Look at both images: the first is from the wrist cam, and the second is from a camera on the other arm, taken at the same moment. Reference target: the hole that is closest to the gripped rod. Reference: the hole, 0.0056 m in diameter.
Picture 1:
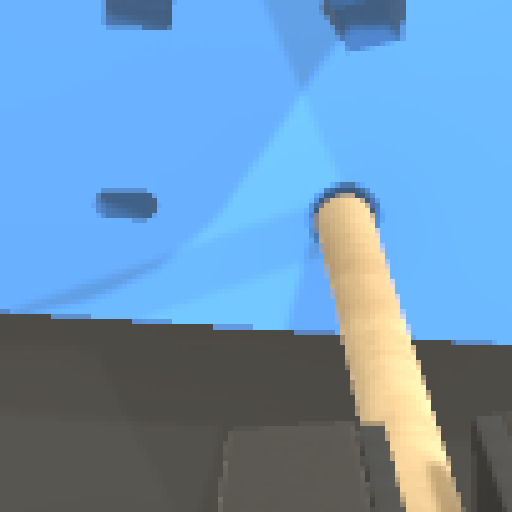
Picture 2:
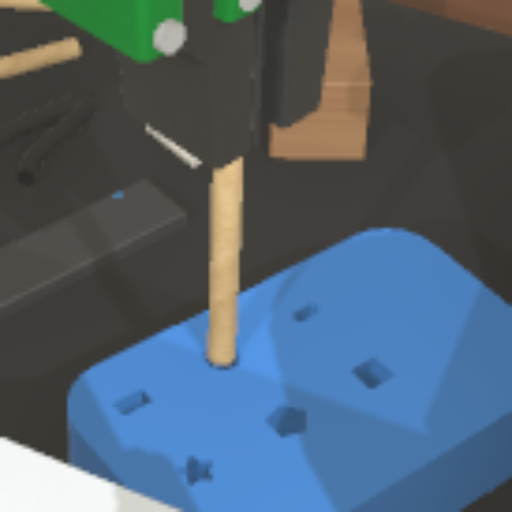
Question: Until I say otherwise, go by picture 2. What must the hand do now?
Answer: It's lined up and straight, so slide it straight in.

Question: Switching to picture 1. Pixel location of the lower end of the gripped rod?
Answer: [344, 221]

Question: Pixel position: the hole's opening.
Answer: [344, 218]

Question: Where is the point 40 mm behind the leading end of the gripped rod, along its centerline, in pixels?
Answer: [401, 435]

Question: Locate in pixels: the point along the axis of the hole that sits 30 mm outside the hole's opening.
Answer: [382, 366]

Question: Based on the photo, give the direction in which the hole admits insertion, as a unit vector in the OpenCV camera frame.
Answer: [0.01, -0.35, 0.94]

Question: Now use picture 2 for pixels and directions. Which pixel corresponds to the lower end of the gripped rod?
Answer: [221, 355]

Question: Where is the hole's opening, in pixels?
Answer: [222, 356]

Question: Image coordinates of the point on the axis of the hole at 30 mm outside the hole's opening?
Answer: [227, 230]

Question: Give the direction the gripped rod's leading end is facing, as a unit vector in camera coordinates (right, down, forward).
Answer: [0.05, 0.78, 0.62]

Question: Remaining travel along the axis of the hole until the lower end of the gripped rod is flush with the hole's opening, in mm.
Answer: 0 mm

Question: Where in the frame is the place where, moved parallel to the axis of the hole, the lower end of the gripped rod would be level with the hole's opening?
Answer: [221, 355]

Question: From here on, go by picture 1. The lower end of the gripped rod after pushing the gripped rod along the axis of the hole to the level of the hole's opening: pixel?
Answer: [344, 220]
